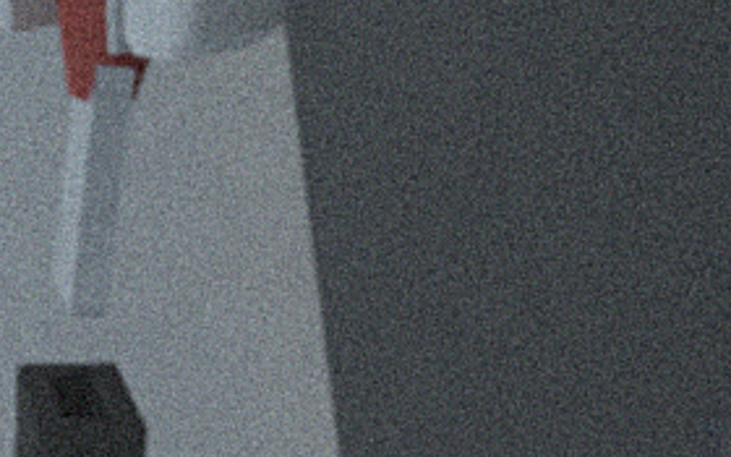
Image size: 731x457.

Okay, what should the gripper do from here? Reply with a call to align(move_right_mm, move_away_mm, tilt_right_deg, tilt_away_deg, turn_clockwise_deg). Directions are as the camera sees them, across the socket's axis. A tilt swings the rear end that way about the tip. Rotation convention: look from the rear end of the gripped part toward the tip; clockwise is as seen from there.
align(0.3, -2.7, -4, -1, 0)
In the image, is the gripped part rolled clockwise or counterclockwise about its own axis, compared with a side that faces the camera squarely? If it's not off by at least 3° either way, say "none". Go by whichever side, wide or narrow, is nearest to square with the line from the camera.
Counterclockwise
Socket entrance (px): (79, 394)
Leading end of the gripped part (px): (78, 298)
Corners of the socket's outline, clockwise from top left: (48, 373), (91, 372), (111, 417), (66, 417)
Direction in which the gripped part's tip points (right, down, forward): [-0.08, 0.95, 0.29]
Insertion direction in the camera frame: [0.00, 0.95, 0.30]
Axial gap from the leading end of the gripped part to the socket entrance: 7 mm
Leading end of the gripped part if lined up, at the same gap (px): (81, 309)
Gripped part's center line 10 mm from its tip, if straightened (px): (82, 169)
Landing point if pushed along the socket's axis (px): (76, 381)
